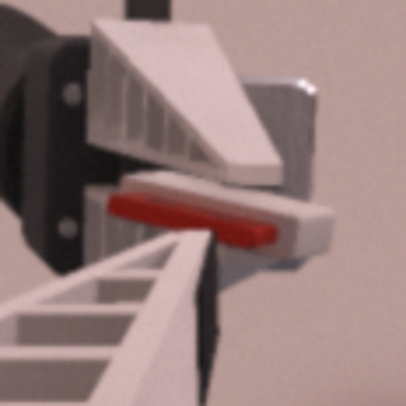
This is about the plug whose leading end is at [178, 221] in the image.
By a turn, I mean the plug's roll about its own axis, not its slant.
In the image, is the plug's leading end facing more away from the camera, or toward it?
Toward
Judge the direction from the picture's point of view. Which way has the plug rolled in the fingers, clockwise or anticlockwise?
Clockwise
